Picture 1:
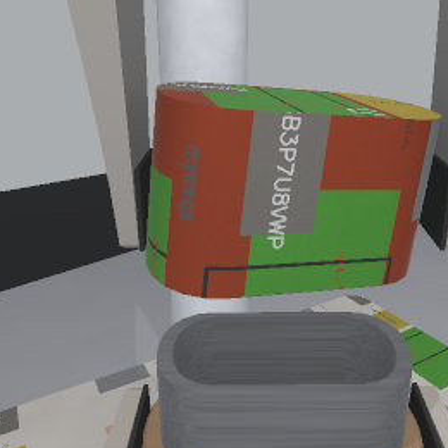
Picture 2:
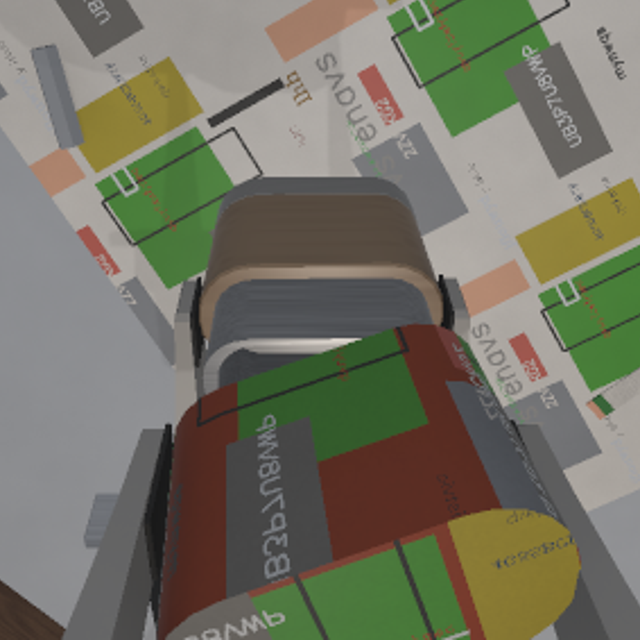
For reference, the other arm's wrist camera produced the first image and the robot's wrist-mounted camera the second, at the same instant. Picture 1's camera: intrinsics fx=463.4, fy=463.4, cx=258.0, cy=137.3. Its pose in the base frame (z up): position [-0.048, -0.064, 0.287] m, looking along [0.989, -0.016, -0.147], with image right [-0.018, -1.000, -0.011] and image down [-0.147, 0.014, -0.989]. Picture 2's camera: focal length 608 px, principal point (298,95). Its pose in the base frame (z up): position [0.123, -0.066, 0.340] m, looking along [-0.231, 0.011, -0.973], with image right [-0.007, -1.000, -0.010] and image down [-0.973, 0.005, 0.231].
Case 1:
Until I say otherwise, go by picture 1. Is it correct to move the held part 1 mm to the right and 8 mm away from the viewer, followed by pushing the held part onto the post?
Not yet. That move goes the wrong way. Tilt the held part's tail end 6° to the left and 2° toward the viewer, pivoting on its leading end. Roll it 17° clockwise, as seen from its tail end. Shift the held part 1 mm to the right and 8 mm toward the viewer. Then guide it straight on.

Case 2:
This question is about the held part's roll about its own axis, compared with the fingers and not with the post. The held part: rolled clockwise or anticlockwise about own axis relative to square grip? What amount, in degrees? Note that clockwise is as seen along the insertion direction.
17° anticlockwise
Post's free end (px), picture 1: (283,346)
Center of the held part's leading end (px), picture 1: (282,255)
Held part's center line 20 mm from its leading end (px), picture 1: (295,164)
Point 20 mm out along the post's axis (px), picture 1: (286,257)
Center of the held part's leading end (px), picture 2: (328,414)
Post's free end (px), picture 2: (325,381)
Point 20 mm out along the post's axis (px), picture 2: (330,471)
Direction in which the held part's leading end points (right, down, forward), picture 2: [-0.12, -0.32, 0.94]
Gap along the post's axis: 15 mm
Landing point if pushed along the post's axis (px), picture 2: (324,348)
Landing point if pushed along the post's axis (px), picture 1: (280,319)

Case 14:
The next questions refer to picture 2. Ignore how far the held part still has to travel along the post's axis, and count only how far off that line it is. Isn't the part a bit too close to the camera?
Yes

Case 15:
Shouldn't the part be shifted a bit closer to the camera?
No
